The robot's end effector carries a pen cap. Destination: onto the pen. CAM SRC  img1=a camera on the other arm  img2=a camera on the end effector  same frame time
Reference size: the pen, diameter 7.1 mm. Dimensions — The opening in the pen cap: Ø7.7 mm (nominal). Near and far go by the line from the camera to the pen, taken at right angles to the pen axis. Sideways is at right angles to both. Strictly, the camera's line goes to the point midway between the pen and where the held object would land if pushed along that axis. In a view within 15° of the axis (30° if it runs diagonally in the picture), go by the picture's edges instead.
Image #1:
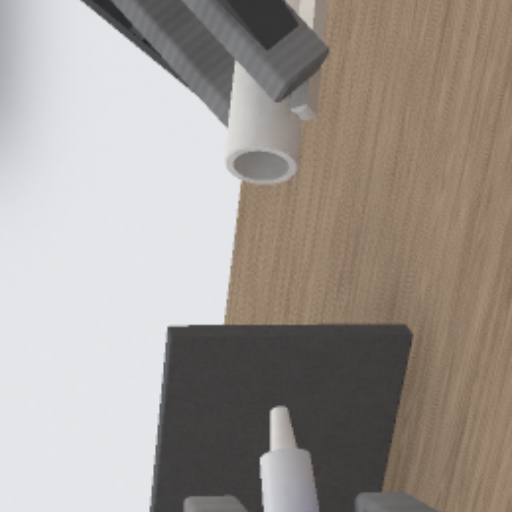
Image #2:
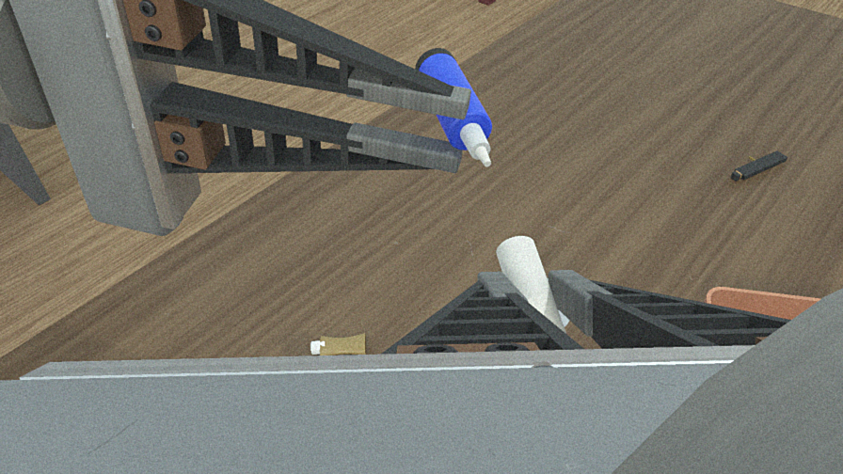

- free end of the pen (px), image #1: (279, 410)
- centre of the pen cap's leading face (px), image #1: (261, 166)
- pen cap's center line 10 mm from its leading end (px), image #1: (267, 104)
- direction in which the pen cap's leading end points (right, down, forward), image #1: [-0.13, 0.92, -0.36]
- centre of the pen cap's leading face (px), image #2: (514, 246)
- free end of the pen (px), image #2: (487, 163)
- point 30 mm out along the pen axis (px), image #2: (523, 230)
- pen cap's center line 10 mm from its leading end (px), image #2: (525, 278)
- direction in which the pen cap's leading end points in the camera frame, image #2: [-0.19, -0.80, 0.56]
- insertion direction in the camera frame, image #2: [-0.26, -0.68, 0.69]
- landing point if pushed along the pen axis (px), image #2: (473, 167)
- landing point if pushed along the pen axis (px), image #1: (289, 396)

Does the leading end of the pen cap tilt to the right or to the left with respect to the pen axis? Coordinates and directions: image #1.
left

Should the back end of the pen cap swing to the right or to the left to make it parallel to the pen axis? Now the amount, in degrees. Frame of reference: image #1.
11° left

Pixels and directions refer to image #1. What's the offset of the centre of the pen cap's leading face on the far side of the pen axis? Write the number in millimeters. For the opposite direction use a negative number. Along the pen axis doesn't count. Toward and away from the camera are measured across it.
-4.1

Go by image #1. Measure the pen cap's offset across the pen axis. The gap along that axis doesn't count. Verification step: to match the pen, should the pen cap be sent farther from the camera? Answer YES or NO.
YES
